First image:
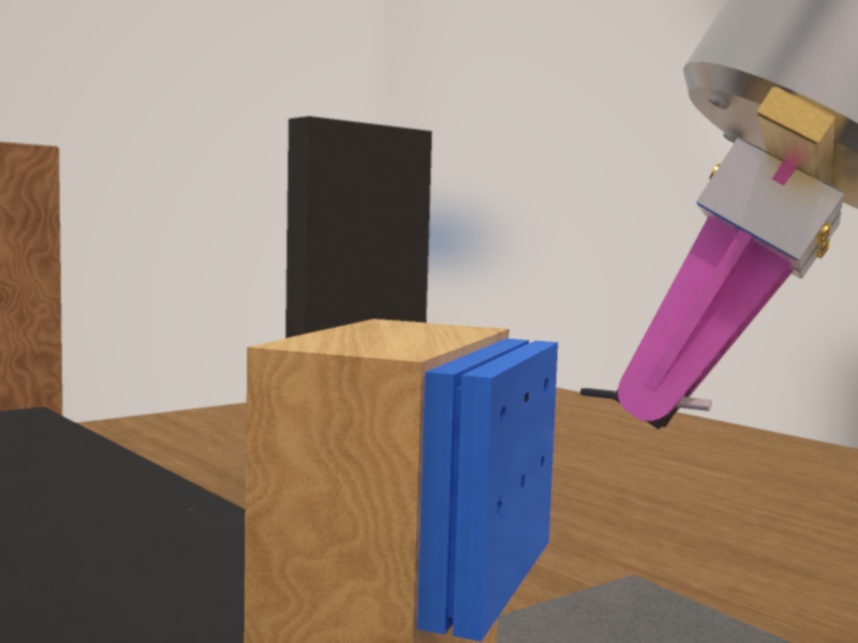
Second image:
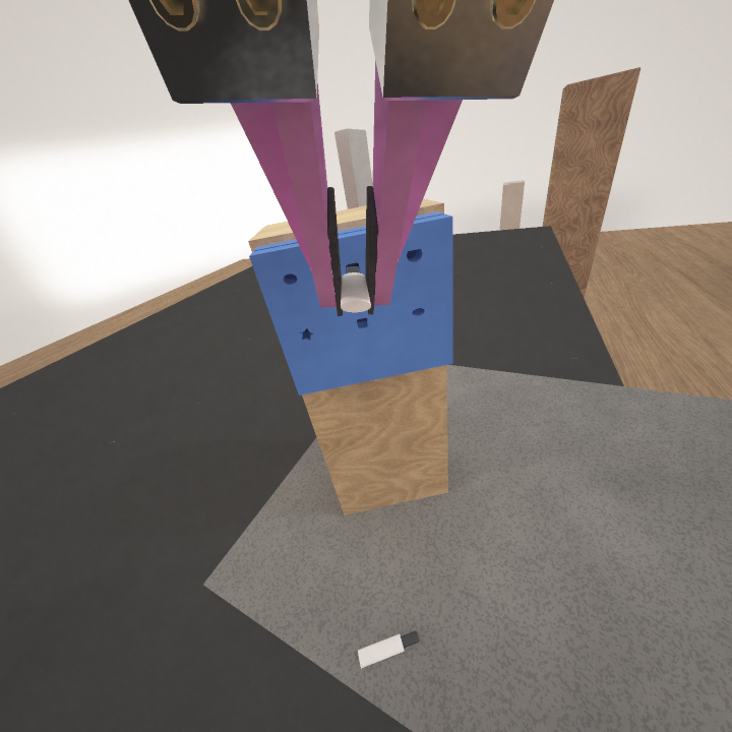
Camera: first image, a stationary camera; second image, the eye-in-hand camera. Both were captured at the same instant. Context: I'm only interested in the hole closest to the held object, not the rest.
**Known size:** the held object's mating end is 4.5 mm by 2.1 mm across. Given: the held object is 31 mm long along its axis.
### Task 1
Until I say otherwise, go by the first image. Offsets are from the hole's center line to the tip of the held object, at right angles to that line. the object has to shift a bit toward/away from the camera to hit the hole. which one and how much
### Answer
away, 1.3 mm

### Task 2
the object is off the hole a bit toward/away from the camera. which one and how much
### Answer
toward, 1.3 mm

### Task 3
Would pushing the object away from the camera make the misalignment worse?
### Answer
No

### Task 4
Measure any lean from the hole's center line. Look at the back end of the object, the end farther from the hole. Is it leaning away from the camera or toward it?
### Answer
Toward it

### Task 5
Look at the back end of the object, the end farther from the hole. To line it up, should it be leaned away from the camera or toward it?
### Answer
Away

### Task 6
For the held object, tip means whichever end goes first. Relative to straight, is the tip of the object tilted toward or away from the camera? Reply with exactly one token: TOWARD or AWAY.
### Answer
AWAY

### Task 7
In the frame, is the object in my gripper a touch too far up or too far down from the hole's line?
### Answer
up
